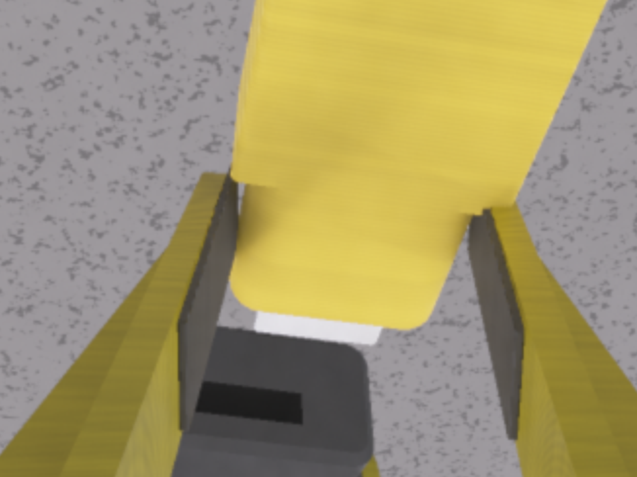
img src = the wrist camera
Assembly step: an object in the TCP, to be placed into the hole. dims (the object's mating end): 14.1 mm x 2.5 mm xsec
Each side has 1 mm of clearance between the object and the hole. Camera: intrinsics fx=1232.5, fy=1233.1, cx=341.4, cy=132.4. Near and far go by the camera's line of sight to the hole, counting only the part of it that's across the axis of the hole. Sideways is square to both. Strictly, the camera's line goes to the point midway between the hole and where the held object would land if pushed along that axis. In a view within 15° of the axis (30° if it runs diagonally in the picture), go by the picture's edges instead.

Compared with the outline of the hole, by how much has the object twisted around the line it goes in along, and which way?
Clockwise, 4.1°.

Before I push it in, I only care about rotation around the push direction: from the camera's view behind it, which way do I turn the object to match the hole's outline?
Counterclockwise

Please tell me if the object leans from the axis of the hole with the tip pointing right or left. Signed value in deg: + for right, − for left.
7.6

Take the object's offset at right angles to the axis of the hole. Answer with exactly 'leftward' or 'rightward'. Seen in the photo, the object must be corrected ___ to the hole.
leftward

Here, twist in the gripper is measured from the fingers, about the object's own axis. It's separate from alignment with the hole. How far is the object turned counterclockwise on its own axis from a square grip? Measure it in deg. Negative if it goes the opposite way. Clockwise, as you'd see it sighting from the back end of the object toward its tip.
0.7
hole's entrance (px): [241, 401]
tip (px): [314, 329]
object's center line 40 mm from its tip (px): [391, 86]
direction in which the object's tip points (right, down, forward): [-0.19, 0.67, 0.72]
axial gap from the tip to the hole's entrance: 18 mm
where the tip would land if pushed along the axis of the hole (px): [269, 406]
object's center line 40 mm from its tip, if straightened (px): [450, 98]
